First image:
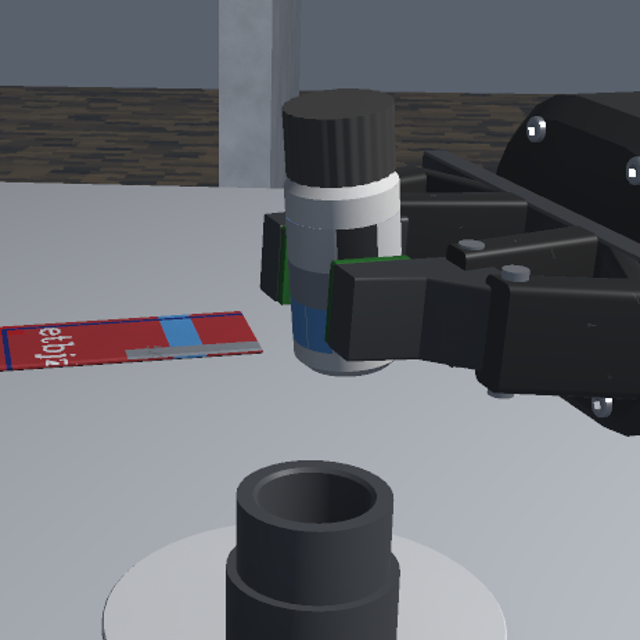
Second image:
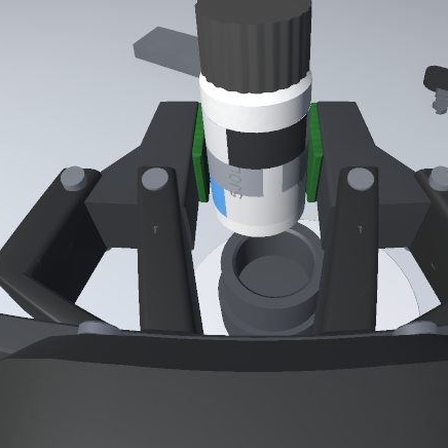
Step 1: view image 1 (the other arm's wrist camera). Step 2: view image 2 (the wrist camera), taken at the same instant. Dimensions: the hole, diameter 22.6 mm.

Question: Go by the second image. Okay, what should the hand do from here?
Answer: Tilt the held item's back end 5° toward the viewer, pivoting on its leading end. Shift the held item 4.0 mm to the right and 4.5 mm away from the viewer. Then guide it straight in.
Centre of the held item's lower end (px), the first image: x=349, y=357
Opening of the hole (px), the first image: x=314, y=494
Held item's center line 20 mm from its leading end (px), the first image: x=344, y=257
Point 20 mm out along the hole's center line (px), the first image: x=317, y=401
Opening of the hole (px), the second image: x=274, y=260
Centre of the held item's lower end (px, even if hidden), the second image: x=259, y=208
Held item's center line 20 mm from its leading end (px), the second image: x=257, y=138
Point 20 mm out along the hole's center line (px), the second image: x=276, y=218
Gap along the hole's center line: 29.9 mm
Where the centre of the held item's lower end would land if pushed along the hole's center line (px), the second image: x=260, y=273
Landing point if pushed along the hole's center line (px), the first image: x=343, y=500

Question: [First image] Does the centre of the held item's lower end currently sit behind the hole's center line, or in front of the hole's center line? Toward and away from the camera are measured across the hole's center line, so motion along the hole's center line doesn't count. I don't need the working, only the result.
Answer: In front

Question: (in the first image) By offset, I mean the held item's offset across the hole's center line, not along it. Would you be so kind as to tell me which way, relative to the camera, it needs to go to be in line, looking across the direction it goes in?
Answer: Away from the camera

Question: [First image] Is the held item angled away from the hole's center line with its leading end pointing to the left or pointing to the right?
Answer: Right

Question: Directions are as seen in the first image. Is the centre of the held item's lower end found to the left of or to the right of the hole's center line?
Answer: Right

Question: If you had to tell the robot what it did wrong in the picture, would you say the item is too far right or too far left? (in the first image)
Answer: I'd say it's too far right.
